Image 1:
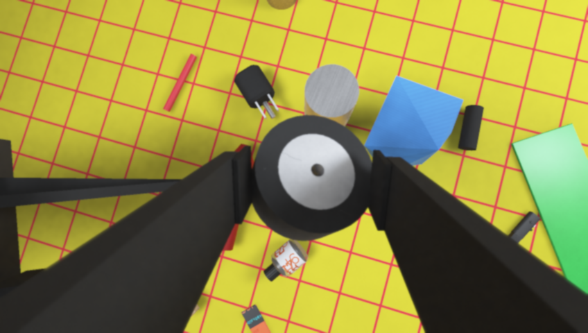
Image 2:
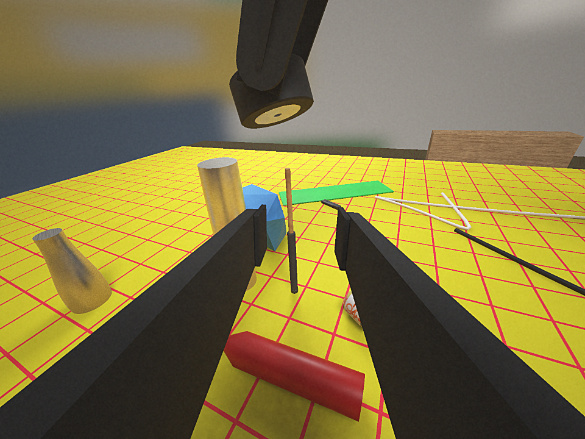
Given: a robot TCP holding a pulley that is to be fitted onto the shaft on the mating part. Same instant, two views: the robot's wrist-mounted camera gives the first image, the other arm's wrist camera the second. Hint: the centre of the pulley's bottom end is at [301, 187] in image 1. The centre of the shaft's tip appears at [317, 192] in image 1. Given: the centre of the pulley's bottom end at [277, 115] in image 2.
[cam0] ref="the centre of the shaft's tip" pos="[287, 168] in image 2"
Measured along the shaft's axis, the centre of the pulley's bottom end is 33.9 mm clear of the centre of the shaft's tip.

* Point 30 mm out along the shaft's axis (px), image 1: [319, 193]
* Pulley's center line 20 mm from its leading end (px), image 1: [316, 171]
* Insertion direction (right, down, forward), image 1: [0.05, 0.07, 1.00]
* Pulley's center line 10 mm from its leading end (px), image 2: [272, 97]
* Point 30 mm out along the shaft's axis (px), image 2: [284, 120]
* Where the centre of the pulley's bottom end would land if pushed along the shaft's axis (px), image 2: [281, 172]
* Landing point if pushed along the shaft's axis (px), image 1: [303, 187]
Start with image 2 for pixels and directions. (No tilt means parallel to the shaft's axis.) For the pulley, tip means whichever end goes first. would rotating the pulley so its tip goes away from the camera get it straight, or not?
yes
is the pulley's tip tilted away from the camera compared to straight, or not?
no
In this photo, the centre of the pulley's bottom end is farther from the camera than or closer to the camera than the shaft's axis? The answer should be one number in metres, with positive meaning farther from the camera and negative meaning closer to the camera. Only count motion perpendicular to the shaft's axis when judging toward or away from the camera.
-0.0069
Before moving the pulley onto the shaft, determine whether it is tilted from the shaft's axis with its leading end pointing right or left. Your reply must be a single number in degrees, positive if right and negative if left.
+13
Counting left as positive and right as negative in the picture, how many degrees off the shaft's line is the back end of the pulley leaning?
13°
